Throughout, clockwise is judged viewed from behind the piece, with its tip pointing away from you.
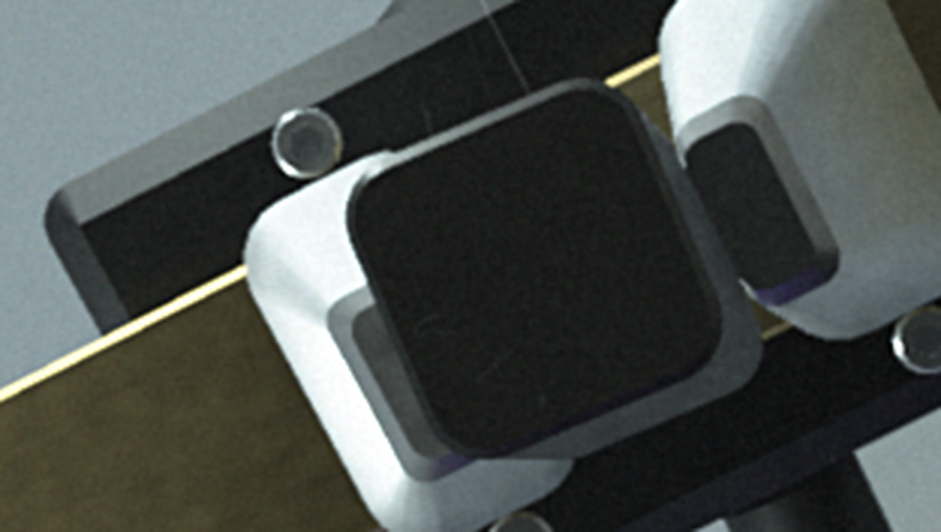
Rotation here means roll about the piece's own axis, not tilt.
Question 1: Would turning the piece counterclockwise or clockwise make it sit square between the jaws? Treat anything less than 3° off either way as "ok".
Clockwise
